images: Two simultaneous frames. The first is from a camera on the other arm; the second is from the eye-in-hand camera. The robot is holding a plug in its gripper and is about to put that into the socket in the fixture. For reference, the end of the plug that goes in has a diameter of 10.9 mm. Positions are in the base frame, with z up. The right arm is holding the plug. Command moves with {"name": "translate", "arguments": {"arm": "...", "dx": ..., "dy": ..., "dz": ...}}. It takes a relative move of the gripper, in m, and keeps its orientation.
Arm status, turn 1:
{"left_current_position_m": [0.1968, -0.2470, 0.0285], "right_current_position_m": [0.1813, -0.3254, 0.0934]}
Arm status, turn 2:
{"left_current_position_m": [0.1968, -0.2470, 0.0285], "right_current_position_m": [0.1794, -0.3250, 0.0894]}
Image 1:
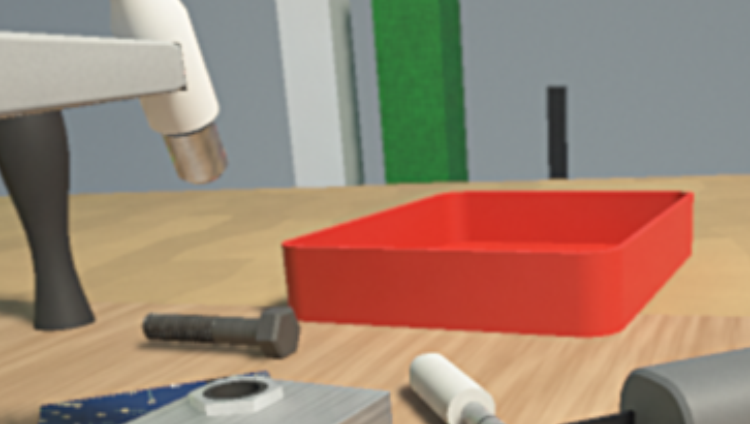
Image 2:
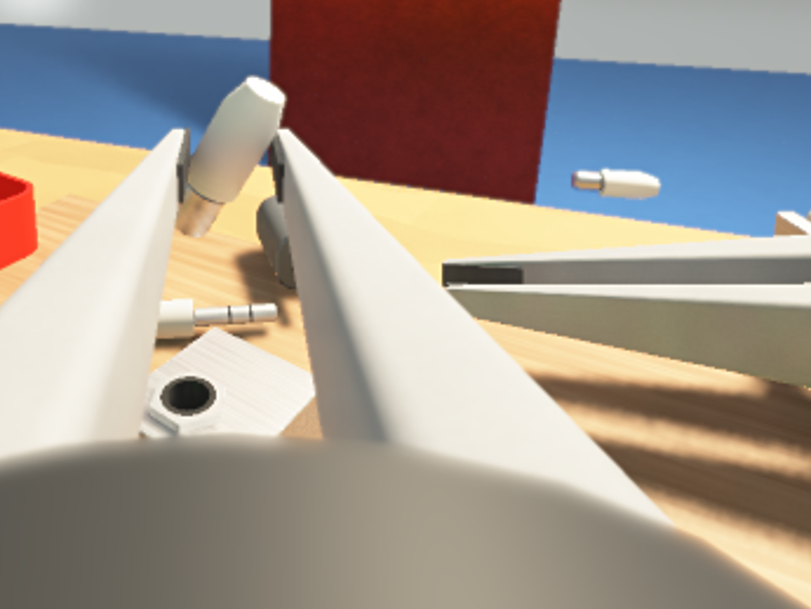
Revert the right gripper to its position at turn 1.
{"name": "translate", "arguments": {"arm": "right", "dx": 0.0019, "dy": -0.0004, "dz": 0.0040}}
